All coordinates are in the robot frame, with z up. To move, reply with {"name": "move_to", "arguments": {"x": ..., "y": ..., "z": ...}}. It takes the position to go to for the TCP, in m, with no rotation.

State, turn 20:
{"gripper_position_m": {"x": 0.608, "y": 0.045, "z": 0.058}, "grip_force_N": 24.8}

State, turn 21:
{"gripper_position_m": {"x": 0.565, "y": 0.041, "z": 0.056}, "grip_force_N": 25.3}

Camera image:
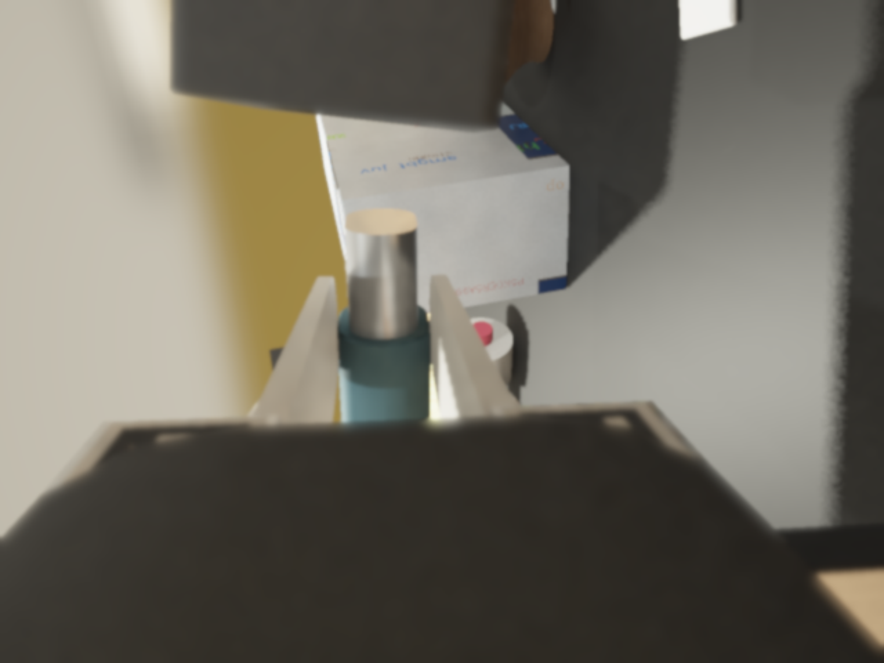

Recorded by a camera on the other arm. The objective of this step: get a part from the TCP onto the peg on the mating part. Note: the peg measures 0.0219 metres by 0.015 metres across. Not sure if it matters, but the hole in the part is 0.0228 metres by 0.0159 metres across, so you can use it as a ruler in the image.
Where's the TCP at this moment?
{"x": 0.565, "y": 0.041, "z": 0.056}

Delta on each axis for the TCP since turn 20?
{"x": -0.043, "y": -0.004, "z": -0.002}
